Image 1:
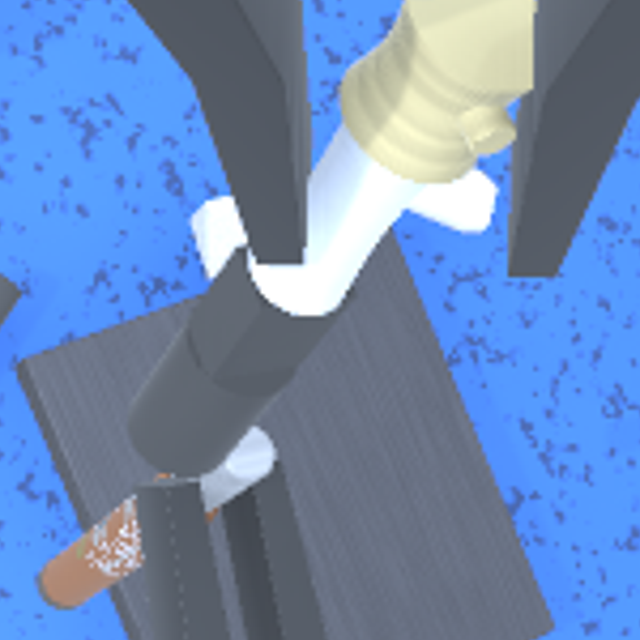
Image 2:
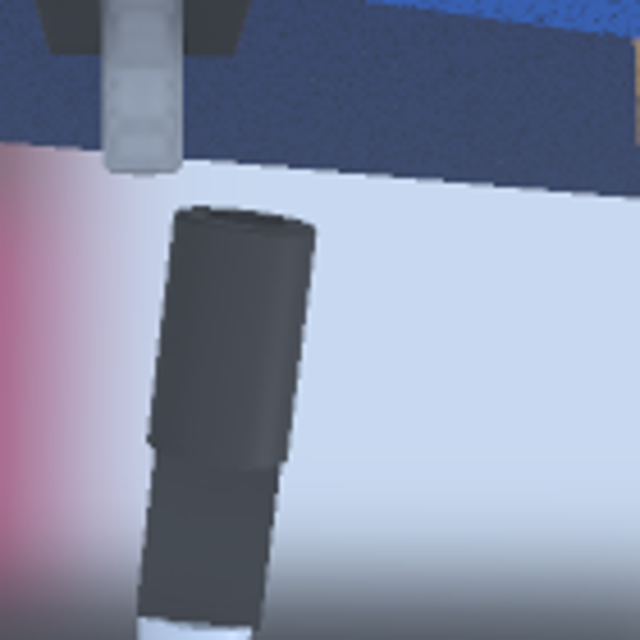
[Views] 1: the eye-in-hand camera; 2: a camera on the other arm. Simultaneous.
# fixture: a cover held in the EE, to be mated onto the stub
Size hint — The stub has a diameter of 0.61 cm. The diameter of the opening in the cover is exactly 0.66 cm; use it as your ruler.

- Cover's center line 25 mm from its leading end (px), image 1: (269, 309)
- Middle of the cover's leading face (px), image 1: (179, 430)

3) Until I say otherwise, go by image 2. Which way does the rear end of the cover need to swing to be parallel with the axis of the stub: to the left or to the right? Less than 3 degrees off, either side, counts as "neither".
Right

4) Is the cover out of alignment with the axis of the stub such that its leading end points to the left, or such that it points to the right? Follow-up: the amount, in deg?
7 degrees right
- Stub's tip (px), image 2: (141, 172)
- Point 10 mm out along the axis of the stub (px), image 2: (141, 304)

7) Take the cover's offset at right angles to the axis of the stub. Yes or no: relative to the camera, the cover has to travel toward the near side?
Yes

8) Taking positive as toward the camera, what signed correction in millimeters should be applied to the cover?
+3.6 mm
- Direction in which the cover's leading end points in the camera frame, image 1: [-0.43, 0.43, 0.79]
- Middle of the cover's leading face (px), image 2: (245, 218)
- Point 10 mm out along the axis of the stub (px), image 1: (281, 428)
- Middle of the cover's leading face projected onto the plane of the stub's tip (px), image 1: (170, 437)

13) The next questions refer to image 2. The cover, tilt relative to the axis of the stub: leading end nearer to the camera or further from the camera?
Nearer
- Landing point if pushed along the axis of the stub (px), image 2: (245, 176)
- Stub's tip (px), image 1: (249, 451)
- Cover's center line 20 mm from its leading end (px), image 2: (215, 466)

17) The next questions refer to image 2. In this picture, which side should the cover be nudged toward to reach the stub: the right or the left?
It should be nudged toward the left.
